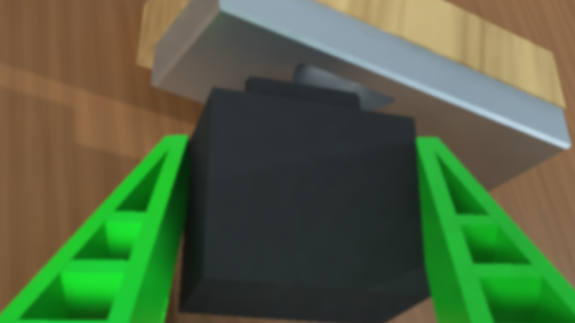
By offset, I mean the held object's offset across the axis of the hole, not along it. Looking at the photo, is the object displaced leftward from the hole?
Yes
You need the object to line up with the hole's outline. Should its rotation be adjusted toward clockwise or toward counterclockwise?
It should be adjusted toward clockwise.
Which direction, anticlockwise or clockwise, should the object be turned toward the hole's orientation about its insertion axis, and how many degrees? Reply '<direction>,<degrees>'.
clockwise,15.4
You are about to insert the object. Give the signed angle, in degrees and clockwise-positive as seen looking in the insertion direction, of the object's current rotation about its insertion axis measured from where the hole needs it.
-15.4°
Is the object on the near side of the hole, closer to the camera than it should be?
Yes
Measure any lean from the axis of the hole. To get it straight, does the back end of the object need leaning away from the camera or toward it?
Toward the camera
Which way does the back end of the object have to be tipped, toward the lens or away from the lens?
Toward the lens
